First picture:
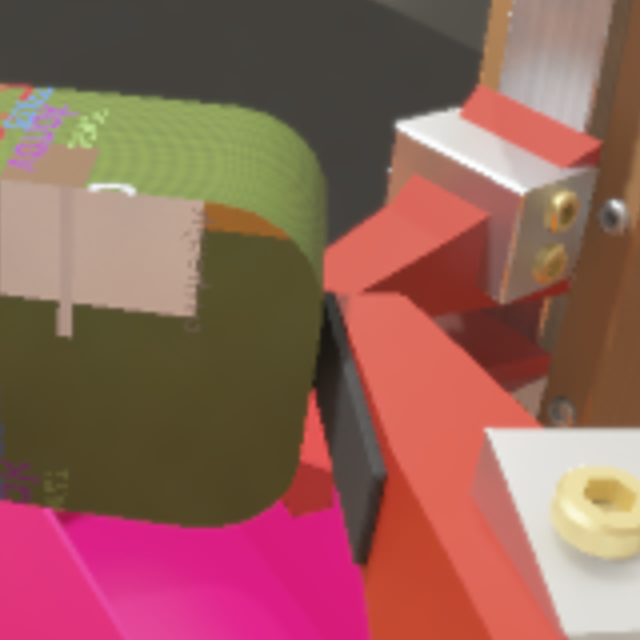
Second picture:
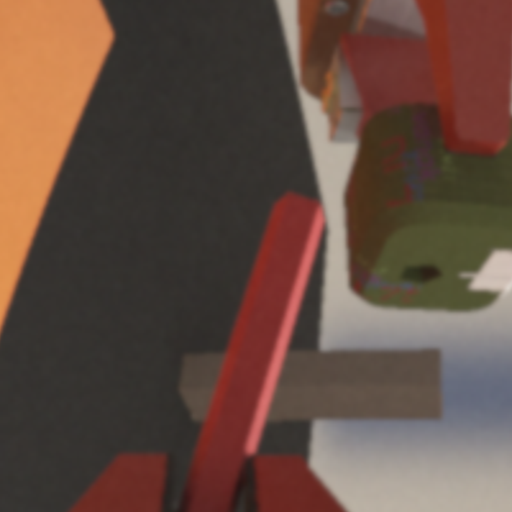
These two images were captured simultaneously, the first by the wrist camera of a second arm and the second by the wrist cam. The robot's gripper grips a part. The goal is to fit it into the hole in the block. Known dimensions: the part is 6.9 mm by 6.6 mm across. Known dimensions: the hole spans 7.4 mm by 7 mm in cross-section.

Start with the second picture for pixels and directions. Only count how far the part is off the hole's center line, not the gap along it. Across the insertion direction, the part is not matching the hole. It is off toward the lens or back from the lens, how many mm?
Toward the lens, 25 mm.
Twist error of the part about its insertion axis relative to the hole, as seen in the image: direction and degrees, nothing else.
clockwise 22°
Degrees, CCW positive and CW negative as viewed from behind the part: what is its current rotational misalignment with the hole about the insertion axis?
-22°
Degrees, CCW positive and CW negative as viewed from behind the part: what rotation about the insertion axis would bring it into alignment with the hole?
22°
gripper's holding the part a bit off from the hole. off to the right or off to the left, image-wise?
to the left
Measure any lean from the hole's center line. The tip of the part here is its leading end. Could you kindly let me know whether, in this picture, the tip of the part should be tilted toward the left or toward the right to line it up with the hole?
The tip should be tilted toward the left.
